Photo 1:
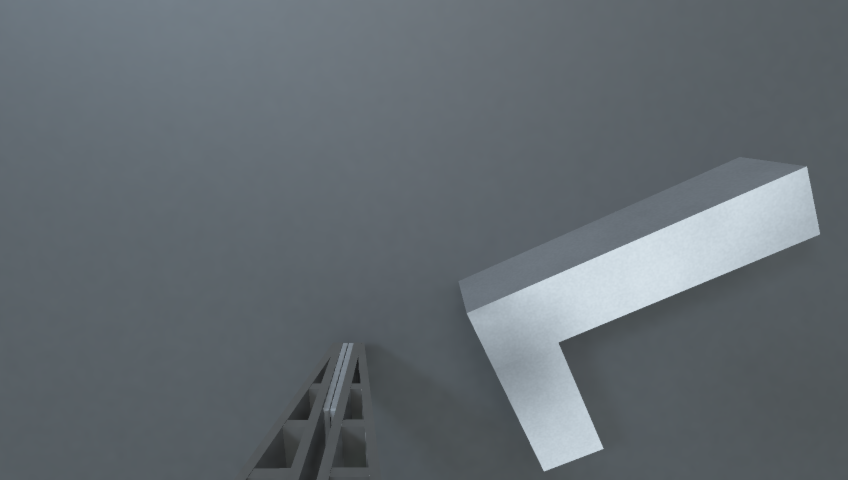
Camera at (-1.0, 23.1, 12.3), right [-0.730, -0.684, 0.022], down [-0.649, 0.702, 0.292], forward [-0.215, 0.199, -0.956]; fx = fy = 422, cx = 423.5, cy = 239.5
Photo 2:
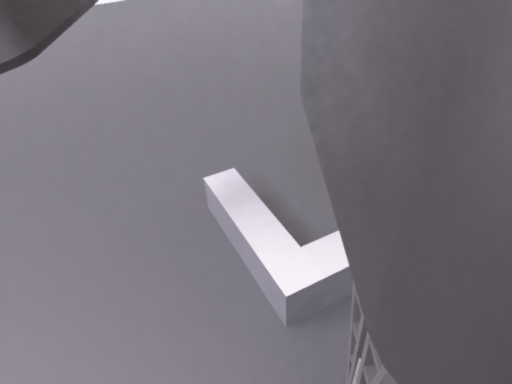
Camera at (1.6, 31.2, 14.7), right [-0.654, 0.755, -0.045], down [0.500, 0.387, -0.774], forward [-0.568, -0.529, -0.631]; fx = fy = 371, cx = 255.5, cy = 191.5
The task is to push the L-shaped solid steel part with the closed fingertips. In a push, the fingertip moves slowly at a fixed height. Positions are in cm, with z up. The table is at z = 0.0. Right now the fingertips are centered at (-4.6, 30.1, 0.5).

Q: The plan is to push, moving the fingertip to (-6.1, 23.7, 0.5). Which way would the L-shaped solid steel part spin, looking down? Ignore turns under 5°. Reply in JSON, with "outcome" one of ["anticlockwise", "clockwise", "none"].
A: {"outcome": "clockwise"}

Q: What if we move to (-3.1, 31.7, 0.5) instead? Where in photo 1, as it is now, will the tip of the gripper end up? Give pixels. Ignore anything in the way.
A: (281, 364)

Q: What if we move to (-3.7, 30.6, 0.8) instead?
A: (312, 358)

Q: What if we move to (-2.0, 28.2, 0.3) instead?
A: (325, 264)
